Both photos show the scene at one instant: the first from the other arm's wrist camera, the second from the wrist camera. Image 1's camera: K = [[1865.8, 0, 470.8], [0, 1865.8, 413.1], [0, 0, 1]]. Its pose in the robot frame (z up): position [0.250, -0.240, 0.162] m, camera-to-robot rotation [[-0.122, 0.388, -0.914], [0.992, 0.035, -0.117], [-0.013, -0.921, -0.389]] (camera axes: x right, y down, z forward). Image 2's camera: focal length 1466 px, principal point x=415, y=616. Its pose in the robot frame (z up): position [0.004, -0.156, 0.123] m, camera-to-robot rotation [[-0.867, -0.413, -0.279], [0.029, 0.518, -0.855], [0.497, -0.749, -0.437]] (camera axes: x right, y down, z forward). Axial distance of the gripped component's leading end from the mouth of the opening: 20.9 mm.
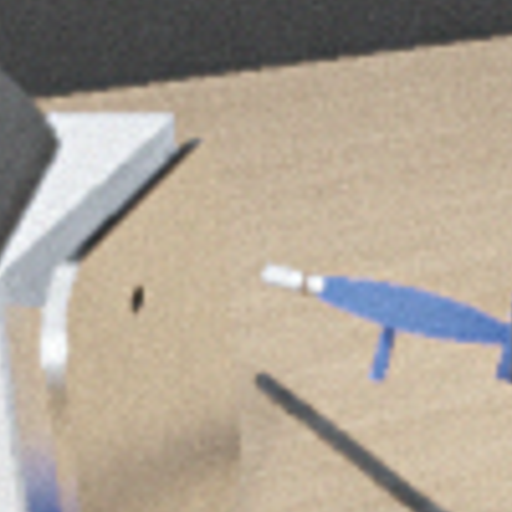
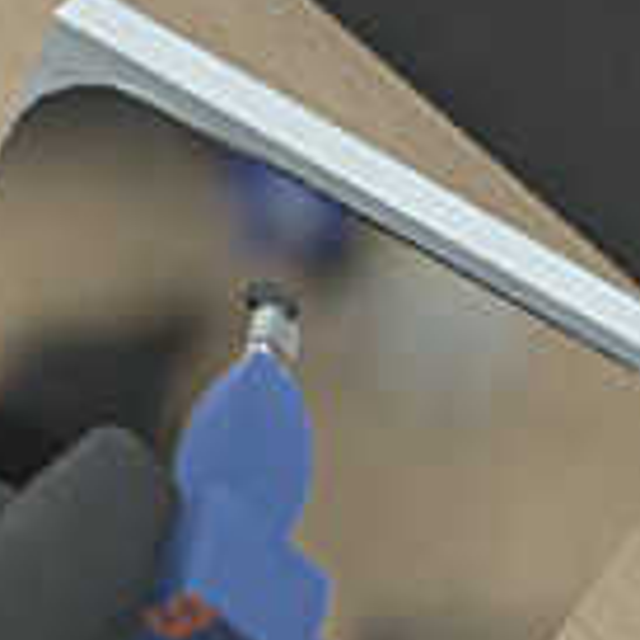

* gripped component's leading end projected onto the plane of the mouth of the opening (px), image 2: x=285, y=263
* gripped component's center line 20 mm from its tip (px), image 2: x=249, y=443
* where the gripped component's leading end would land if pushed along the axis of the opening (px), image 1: x=133, y=270
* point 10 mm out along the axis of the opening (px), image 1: x=200, y=301

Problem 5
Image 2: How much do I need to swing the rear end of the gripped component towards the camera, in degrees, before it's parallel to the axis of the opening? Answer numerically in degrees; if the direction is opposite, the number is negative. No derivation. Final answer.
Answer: 14

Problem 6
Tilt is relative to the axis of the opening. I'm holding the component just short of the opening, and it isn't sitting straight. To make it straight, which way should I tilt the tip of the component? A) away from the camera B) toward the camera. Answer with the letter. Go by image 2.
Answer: A
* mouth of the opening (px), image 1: x=137, y=299

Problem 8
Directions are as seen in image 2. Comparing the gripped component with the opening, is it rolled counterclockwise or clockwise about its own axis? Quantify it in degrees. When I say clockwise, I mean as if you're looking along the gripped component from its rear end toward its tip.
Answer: 21° clockwise

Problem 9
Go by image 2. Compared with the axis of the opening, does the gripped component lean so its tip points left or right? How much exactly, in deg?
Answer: 3° right
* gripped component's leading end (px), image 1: x=266, y=273
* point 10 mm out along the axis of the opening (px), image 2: x=267, y=332
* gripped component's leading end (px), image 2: x=276, y=325
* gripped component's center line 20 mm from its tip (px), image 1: x=393, y=306
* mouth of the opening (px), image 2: x=272, y=302
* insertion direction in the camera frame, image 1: [-0.99, -0.04, 0.12]

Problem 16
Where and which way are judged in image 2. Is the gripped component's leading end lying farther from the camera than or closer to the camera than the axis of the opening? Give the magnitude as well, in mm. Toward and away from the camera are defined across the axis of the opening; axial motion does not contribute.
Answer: 5.1 mm closer
